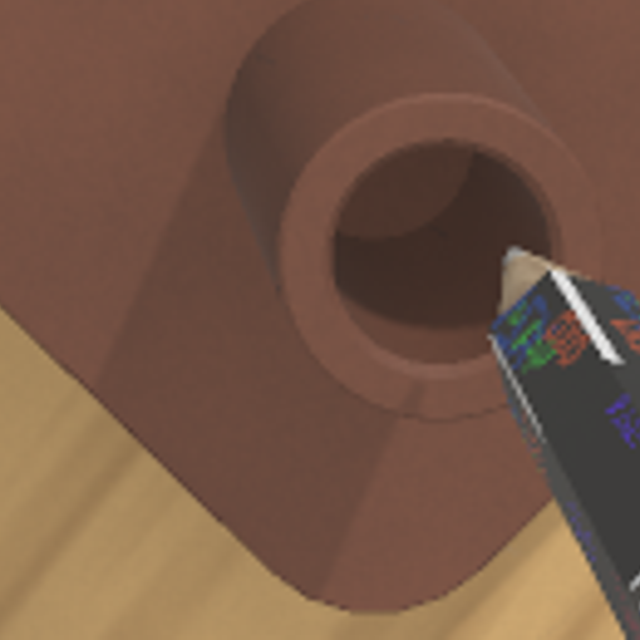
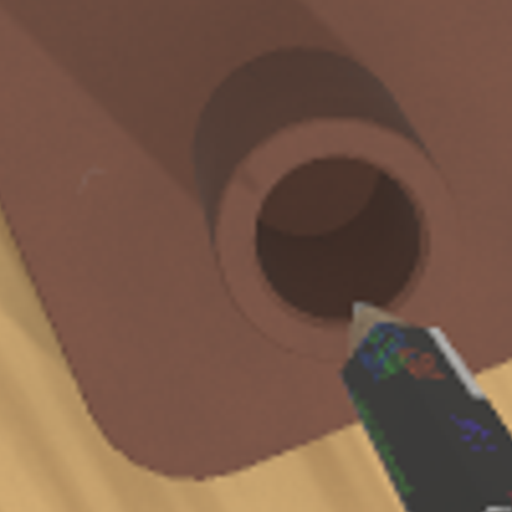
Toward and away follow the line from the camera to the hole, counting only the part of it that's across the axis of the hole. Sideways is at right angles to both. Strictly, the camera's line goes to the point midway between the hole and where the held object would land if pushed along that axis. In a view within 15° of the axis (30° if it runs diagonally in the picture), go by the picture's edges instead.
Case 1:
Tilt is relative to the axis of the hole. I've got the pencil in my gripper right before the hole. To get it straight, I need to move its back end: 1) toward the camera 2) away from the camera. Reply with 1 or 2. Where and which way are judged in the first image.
2
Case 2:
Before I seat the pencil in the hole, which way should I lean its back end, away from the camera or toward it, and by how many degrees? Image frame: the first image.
Away from the camera, by 3 degrees.
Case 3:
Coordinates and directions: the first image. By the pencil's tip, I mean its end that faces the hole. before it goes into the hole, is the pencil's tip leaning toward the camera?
no
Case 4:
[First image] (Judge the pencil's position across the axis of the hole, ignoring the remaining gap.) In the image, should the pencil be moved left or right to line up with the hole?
Left
